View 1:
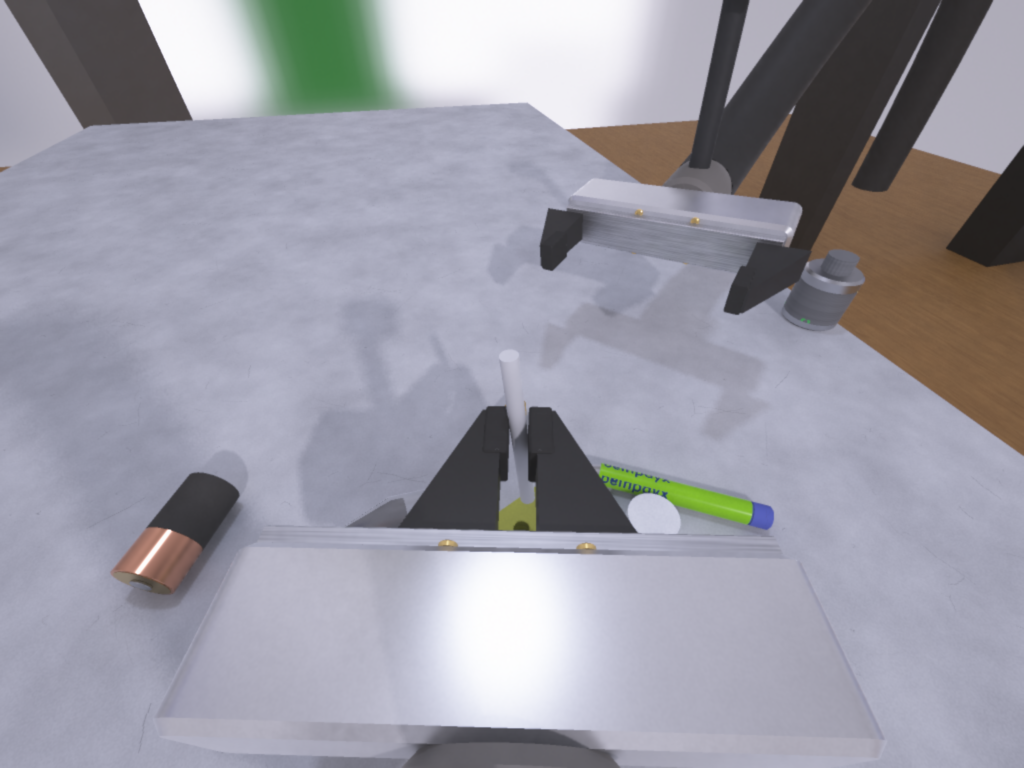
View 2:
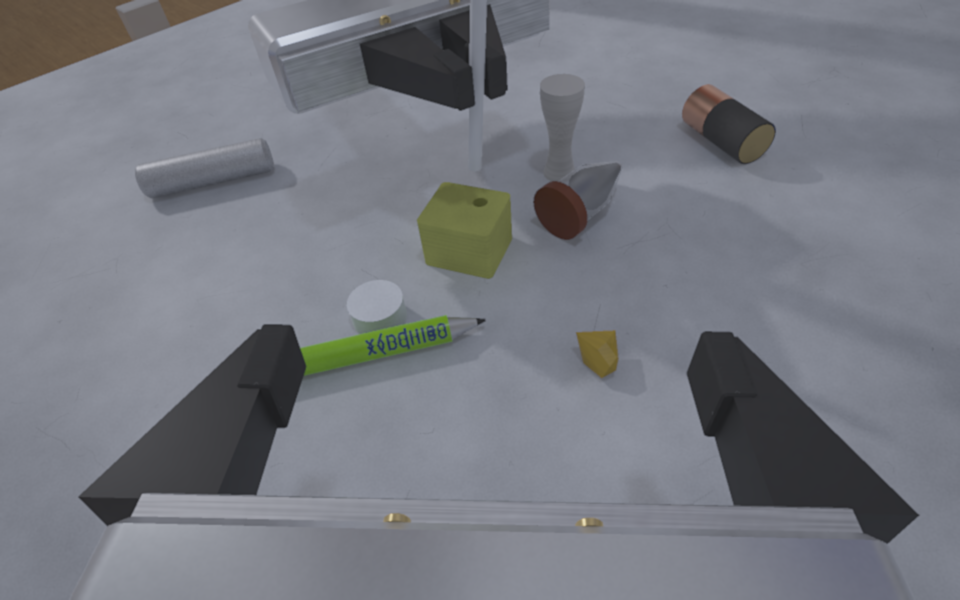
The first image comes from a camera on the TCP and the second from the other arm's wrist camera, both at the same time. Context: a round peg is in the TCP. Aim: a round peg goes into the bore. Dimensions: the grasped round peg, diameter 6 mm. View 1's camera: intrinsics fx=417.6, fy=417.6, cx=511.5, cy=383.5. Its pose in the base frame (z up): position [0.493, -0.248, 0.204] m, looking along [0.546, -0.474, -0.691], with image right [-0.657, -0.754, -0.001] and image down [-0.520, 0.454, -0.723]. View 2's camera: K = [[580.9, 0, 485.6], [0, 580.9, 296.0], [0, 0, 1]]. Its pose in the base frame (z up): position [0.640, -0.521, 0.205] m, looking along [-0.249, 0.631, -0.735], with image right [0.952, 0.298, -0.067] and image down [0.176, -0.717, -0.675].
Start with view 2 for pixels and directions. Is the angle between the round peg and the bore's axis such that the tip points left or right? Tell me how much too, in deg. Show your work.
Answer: Tip at [474, 167]
50 mm back along its center line: [477, 59]
If it were straight, that would be at [464, 60]
The difference has a component of 13.0 px right
At about 2.55 px/mm, that's 13.0 / 2.55 = 5.1 mm
Its rear end leans asin(5.1 / 50) = 6° that way, so its tip points left
Answer: Left, 6°

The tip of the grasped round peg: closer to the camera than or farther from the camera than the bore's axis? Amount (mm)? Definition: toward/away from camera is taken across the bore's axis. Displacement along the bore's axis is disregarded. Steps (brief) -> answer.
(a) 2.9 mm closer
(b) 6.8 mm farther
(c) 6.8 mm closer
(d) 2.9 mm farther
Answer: View 2: tip at [474, 167], bore at [479, 201]
View 1: tip at [527, 497], bore at [521, 528]
Let g be the gap along the axis, d the offset away from view 2's camera, and s the offset to the right in view 2
s ≈ -0.9 mm
In view 2 it looks 15.5 mm out along the axis: 0.79 g + 0.62 d = 15.5
In view 1 it looks 12.1 mm out along the axis: 0.46 g - 0.8 d + 0.38 s = 12.1
Solving: g = 21.9 mm, d = -2.9 mm
Answer: a

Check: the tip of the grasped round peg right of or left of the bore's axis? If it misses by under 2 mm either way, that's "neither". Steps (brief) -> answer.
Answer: Tip at [474, 167], bore at [479, 201]
Gap along the axis ≈ 22.0 mm
Pushed straight in, it lands at [478, 205]
Its miss has a component of 1.9 px left
Scale that way ≈ 2.06 px/mm
Offset = 1.9 / 2.06 = 0.9 mm
Answer: neither
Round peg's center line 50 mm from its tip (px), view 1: [516, 413]
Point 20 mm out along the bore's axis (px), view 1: [522, 504]
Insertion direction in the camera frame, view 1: [0.00, 0.72, 0.69]
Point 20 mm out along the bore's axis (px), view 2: [476, 167]
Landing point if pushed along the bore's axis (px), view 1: [526, 523]

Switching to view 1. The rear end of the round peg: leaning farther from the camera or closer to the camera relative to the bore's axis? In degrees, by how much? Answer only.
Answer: Farther, 2°

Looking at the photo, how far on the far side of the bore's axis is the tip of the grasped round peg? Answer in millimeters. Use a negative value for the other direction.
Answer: 2.3

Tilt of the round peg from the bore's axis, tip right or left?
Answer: Right

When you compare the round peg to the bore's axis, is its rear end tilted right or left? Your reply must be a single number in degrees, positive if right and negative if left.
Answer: -6
